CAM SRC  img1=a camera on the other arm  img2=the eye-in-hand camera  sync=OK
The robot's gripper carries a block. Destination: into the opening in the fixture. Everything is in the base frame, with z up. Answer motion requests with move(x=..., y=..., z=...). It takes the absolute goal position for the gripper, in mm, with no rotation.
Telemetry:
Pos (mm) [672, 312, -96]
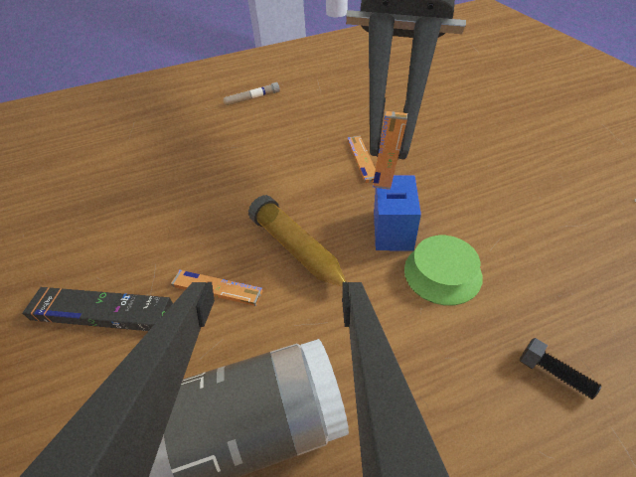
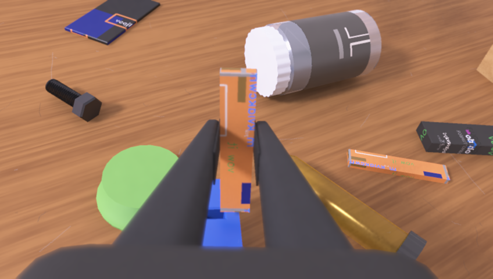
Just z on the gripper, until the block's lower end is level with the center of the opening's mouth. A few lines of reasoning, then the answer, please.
Now at [672, 312, -96]
Move by [0, 0, -8]
x: 672 + 0 = 672
y: 312 + 0 = 312
z: -96 - 8 = -104
Answer: move(x=672, y=312, z=-104)
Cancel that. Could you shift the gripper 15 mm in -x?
move(x=657, y=312, z=-96)
